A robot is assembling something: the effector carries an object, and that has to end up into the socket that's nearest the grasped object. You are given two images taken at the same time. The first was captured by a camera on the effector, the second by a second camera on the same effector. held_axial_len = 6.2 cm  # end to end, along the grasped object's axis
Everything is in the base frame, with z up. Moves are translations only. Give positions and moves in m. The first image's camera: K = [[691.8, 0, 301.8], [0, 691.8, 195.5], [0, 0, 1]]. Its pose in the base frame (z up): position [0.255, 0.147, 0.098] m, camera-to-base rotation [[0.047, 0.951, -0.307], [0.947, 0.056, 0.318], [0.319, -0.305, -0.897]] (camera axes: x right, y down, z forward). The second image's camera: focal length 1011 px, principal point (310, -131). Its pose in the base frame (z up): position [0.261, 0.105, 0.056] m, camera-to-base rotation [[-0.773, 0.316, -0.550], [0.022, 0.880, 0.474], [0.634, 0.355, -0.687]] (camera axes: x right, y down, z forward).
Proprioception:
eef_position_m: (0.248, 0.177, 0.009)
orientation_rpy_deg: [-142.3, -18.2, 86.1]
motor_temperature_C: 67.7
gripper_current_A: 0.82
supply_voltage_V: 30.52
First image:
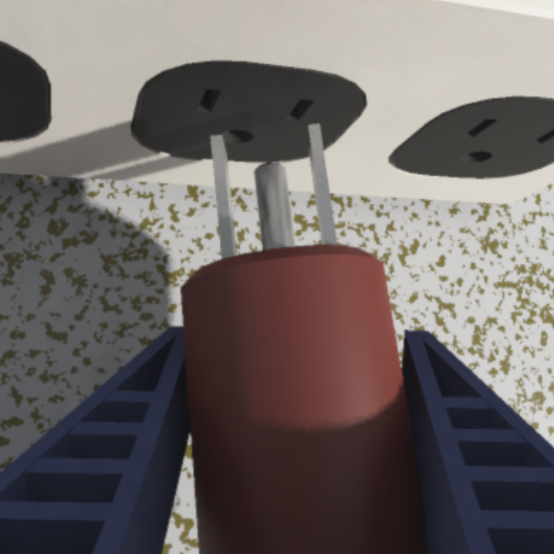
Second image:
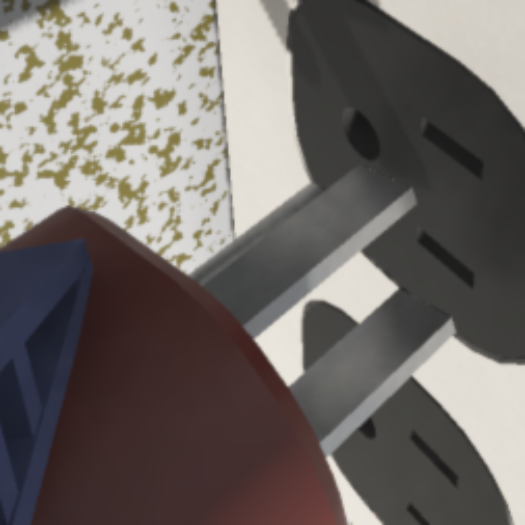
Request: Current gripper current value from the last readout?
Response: 0.82 A

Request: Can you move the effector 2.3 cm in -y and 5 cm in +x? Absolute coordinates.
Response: (0.298, 0.154, 0.009)
